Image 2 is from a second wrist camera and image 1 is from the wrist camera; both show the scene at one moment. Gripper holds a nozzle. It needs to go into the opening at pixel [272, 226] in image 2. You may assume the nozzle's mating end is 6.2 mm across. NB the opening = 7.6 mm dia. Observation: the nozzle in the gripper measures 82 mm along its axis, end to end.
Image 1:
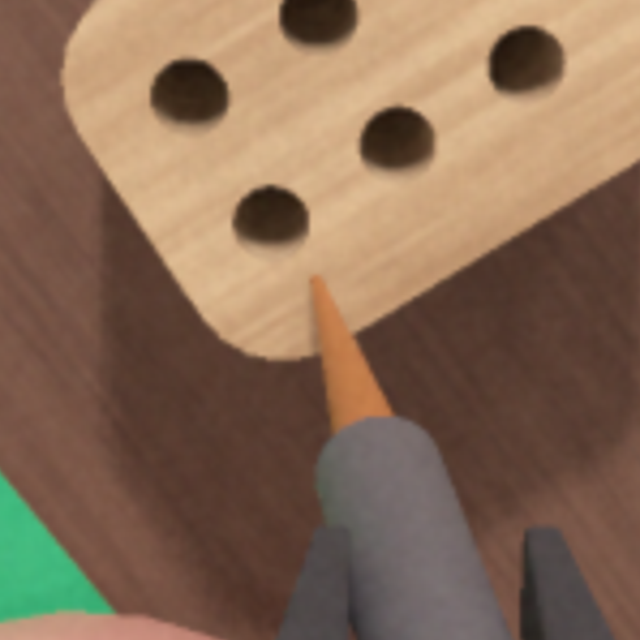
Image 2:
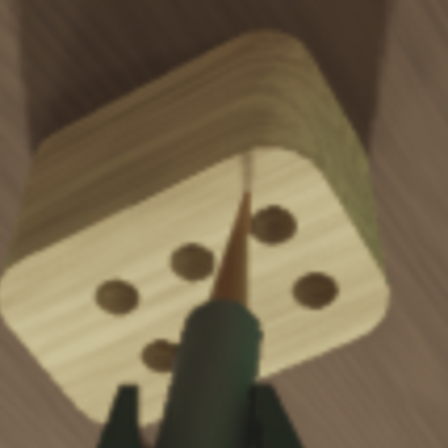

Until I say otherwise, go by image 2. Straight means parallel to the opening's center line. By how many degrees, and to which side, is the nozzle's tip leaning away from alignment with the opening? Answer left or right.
4 degrees, right

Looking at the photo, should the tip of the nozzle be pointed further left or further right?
It should be pointed further left.

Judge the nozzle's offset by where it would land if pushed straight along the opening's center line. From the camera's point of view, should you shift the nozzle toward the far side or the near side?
The far side

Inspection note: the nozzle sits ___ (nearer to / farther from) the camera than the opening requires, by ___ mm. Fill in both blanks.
Nearer to, 6 mm

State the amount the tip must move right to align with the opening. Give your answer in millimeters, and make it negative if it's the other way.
4

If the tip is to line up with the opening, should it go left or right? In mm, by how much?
4 mm right

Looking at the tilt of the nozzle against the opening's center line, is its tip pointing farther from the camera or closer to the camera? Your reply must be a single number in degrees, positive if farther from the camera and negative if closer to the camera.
8

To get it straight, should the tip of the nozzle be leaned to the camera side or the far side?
Lean it 8° to the camera side.
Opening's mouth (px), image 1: (271, 223)
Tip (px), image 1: (316, 279)
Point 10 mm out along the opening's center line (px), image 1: (272, 247)
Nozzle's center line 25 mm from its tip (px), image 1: (350, 386)
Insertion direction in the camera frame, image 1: [-0.06, -0.31, 0.95]
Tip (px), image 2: (247, 194)
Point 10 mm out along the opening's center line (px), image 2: (274, 263)
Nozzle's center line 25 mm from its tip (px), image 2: (233, 271)
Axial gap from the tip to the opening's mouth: 0 mm
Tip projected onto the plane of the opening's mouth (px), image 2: (247, 194)
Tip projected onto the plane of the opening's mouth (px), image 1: (316, 279)

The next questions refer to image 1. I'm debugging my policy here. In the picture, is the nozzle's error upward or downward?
Downward
